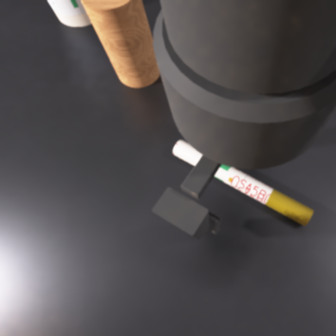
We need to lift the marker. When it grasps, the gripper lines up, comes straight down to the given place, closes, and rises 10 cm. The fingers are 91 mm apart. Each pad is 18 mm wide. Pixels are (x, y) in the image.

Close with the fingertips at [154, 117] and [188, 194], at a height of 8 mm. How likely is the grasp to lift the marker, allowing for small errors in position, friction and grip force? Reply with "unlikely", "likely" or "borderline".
unlikely
